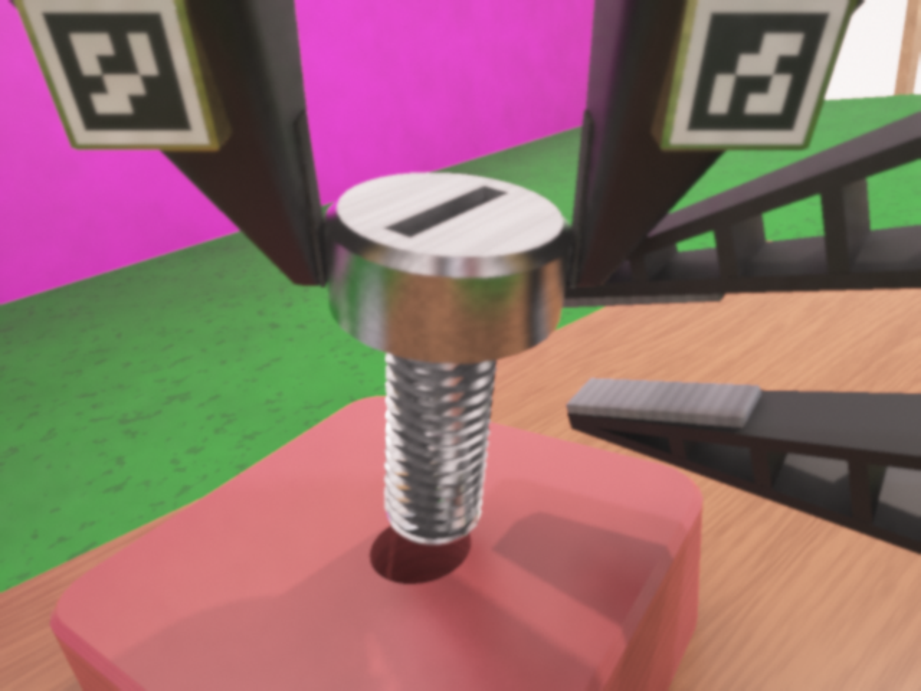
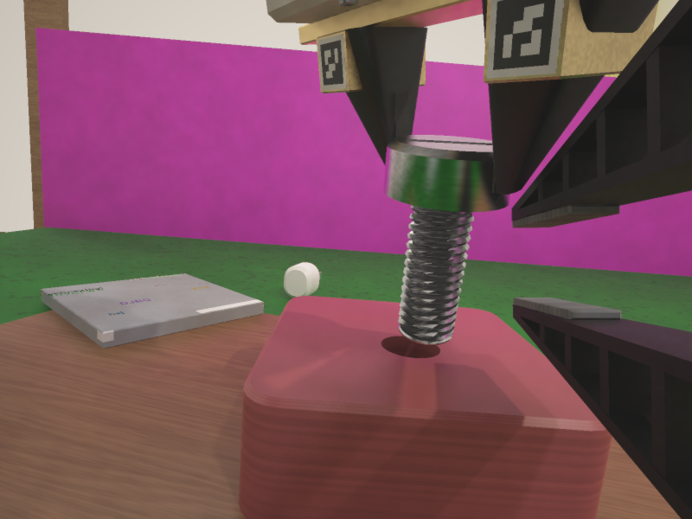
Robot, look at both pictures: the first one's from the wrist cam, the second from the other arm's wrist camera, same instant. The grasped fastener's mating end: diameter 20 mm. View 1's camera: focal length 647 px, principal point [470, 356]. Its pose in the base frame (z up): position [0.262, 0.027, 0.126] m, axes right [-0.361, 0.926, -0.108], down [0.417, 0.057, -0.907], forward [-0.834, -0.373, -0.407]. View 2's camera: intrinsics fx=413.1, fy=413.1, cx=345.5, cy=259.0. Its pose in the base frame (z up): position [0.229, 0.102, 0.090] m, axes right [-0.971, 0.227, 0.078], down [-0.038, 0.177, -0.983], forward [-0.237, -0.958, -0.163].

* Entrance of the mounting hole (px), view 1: [420, 546]
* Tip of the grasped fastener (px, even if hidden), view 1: [432, 510]
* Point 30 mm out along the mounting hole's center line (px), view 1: [398, 421]
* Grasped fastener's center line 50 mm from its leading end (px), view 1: [445, 296]
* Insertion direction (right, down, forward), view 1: [0.11, 0.91, 0.41]
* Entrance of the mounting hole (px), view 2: [410, 346]
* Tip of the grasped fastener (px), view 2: [424, 330]
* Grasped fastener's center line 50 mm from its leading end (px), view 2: [444, 192]
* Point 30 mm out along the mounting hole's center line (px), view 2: [419, 264]
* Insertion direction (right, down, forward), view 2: [-0.08, 0.98, 0.16]
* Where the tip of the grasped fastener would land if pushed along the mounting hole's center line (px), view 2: [422, 348]
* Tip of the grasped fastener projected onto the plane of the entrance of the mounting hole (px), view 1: [436, 535]
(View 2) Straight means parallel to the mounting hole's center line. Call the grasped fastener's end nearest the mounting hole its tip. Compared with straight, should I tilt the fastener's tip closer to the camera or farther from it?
Closer to the camera.
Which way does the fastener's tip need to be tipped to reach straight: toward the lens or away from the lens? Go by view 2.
Toward the lens, by 14°.
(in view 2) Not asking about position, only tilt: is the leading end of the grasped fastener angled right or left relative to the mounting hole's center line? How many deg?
Left, 1 deg
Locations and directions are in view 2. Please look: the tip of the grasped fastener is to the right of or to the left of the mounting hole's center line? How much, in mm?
Right, 4.5 mm
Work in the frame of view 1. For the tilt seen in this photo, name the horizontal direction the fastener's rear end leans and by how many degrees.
Right, 9°
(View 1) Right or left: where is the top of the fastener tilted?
right
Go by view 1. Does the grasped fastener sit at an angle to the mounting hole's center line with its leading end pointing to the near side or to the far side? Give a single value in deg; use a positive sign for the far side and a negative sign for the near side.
11
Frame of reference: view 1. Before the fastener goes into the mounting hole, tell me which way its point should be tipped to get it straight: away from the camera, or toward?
Toward
